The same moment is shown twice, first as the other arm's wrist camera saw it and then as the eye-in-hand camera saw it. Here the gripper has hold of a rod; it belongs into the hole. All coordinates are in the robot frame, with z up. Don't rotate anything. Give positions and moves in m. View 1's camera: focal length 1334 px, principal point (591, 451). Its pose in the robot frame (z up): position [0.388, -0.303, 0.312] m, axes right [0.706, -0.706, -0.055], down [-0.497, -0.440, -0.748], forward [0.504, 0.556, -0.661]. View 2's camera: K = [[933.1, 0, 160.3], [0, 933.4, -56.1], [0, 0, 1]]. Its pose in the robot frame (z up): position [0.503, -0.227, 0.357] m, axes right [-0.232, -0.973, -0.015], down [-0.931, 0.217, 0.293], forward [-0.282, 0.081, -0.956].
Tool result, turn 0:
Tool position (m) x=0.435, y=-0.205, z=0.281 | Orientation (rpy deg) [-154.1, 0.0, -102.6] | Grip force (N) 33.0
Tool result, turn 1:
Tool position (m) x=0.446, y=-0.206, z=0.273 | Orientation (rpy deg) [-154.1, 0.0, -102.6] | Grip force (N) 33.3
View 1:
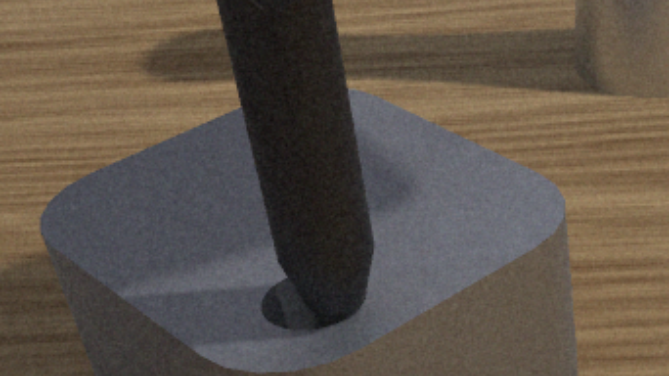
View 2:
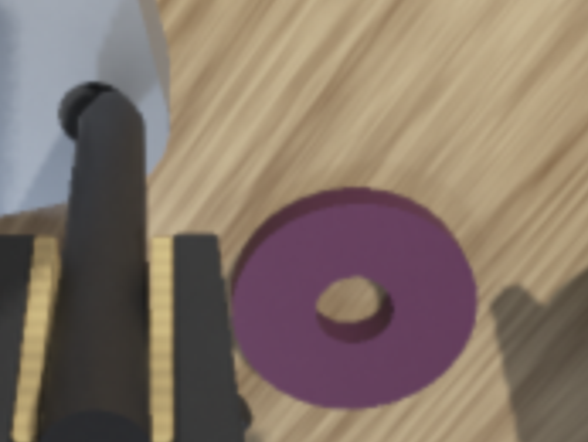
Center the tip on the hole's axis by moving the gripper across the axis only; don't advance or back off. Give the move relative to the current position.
x=-0.001, y=0.003, z=0.000
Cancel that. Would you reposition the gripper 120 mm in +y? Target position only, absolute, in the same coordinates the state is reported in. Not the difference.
x=0.446, y=-0.086, z=0.273
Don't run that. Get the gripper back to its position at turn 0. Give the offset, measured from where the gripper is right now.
x=-0.011, y=0.001, z=0.008
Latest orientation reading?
[-154.1, 0.0, -102.6]
